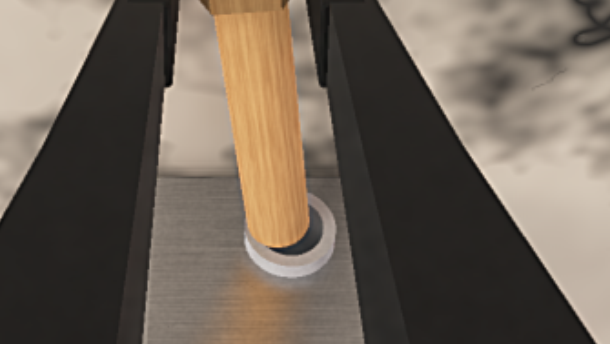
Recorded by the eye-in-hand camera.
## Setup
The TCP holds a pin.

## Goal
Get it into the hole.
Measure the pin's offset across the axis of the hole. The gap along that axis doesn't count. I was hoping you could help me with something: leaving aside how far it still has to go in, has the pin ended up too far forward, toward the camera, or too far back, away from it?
back
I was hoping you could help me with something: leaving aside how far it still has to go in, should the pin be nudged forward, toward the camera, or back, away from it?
forward
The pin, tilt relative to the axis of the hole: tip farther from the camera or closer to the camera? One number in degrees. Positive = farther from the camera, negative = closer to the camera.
0.7
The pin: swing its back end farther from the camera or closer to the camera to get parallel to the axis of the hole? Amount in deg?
farther, 0.7°
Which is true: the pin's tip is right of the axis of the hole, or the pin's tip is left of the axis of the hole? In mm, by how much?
left, 2.2 mm
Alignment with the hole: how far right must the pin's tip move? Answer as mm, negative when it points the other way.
2.2
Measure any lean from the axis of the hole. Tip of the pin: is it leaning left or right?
Right.
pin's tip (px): (278, 220)
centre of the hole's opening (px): (290, 226)
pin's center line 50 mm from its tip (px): (254, 32)
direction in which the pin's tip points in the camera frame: [0.11, 0.73, 0.67]
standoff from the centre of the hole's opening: 0.7 mm
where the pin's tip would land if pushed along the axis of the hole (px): (278, 222)
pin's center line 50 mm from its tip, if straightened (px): (288, 30)
